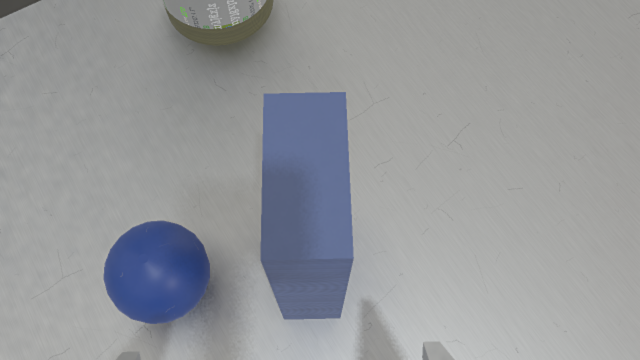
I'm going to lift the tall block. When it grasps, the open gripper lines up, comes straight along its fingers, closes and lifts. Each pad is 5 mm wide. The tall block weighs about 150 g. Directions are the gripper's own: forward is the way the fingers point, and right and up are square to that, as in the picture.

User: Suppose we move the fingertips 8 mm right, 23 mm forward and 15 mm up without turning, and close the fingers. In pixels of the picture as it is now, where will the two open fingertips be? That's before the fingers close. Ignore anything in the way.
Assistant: [180, 268] and [435, 260]

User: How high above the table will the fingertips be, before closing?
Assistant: 99 mm

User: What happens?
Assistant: It's held firmly, and lifts cleanly.

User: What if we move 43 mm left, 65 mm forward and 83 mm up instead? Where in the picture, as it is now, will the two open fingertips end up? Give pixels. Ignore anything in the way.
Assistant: [25, 24] and [265, 17]
